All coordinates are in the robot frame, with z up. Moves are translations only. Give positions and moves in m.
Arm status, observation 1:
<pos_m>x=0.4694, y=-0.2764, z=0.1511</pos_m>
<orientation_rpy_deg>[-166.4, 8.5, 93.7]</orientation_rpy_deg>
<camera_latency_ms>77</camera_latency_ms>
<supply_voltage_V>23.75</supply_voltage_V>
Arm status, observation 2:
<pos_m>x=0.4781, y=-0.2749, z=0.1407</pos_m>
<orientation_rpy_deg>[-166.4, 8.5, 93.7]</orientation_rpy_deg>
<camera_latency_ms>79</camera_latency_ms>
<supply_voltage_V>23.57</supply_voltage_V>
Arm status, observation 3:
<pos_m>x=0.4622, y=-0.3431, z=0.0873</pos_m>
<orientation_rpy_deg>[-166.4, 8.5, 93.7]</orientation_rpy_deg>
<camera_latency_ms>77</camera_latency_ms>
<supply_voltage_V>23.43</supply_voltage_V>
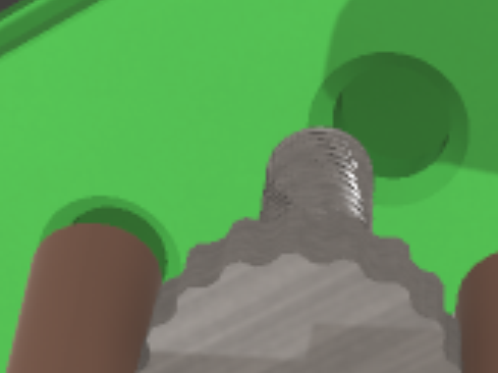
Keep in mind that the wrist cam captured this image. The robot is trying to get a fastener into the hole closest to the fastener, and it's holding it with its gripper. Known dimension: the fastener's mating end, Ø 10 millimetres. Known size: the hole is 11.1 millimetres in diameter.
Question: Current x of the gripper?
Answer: 0.4622

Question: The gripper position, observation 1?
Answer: x=0.4694, y=-0.2764, z=0.1511
